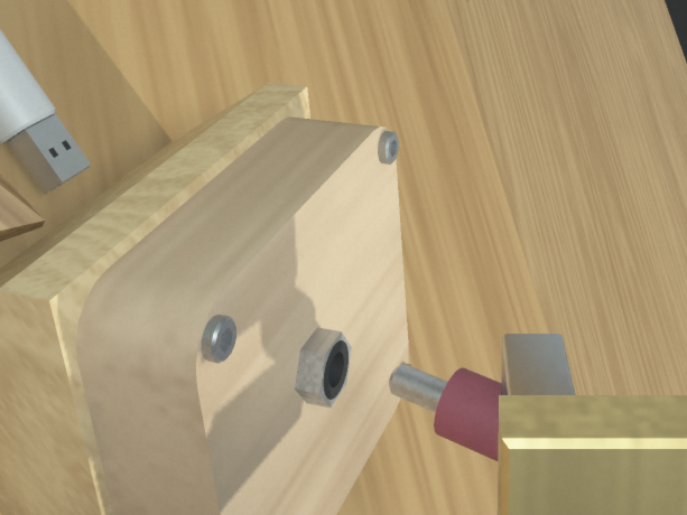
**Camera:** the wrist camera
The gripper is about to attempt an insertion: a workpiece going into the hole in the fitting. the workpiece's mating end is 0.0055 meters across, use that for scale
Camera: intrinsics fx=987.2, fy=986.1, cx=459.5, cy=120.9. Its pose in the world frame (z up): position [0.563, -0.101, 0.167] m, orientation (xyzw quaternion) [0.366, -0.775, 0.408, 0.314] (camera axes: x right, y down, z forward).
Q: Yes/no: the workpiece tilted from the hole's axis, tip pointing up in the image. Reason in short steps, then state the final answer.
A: Tip at [394, 377]
10 mm back along its center line: [445, 398]
If it were straight, that would be at [450, 387]
The difference has a component of 12.0 px down in the image
At about 6.2 px/mm, that's 12.0 / 6.2 = 1.9 mm
Its rear end leans asin(1.9 / 10) = 11° that way, so its tip points up in the image
Final answer: Yes

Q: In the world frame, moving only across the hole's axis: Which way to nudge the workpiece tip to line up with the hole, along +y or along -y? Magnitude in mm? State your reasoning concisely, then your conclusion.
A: Move down in the image ≈ 0.6 mm, along [-0.64, 0.66, -0.40]
Move farther from the camera ≈ -0.8 mm, along [-0.56, -0.75, -0.35]
y: 0.6 × 0.66 + -0.8 × -0.75 = 1.0 mm
Final answer: 1.0 mm +y

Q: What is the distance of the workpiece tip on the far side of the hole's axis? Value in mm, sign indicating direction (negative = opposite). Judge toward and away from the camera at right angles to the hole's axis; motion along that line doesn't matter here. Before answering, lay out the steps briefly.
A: Tip at [394, 377], hole at [336, 369]
Gap along the axis ≈ 10.4 mm
Pushed straight in, it lands at [338, 366]
Its miss has a component of 1.8 px farther from the camera
Scale that way ≈ 2.17 px/mm
Offset = 1.8 / 2.17 = 0.8 mm
Final answer: 0.8

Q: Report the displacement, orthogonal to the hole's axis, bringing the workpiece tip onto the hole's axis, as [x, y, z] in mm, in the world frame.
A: [0.1, 1.0, 0.1]

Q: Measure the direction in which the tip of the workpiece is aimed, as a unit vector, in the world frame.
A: [0.61, -0.17, -0.77]

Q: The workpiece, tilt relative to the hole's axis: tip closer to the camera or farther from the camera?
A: Farther

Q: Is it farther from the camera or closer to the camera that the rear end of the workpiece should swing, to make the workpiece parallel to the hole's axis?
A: Farther
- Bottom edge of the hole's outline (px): [332, 387]
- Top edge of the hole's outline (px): [339, 352]
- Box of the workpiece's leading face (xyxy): [388, 366, 400, 387]
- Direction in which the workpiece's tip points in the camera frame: [-0.88, -0.26, 0.40]
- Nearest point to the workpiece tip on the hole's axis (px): [392, 380]
